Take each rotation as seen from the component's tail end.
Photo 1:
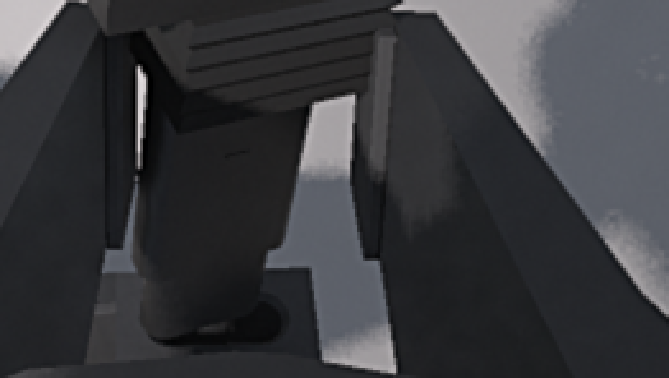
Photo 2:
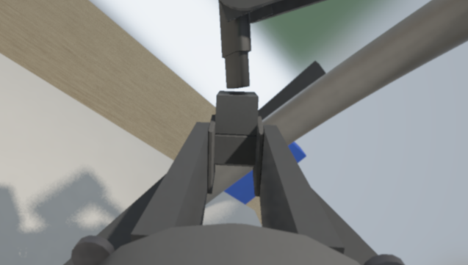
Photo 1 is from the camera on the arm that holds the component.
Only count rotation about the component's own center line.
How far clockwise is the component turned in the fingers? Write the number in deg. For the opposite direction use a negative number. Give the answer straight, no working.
-26
